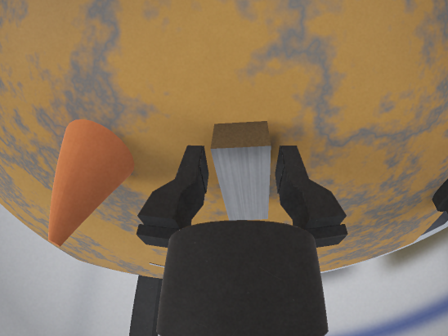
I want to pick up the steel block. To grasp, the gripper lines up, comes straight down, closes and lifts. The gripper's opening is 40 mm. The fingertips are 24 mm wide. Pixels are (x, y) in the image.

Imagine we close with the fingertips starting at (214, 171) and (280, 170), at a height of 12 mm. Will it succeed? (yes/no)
yes
